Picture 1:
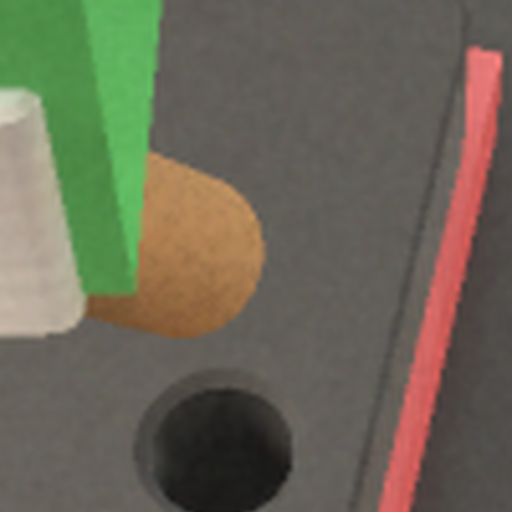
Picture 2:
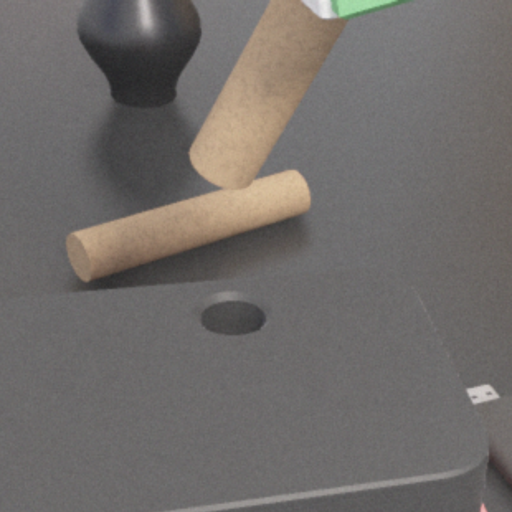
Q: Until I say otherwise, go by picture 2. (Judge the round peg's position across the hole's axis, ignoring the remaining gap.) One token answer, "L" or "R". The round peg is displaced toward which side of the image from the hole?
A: L
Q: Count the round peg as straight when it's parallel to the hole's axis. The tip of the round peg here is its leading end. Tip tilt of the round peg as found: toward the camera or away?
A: As found, the tip is tilted 12.3° away from the camera.
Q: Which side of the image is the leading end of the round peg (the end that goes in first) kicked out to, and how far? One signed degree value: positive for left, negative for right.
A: 24.0°
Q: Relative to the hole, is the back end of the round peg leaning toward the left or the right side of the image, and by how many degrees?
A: Toward the right side, 24.0 degrees
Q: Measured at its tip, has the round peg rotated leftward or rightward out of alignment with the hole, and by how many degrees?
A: Leftward, 24.0°
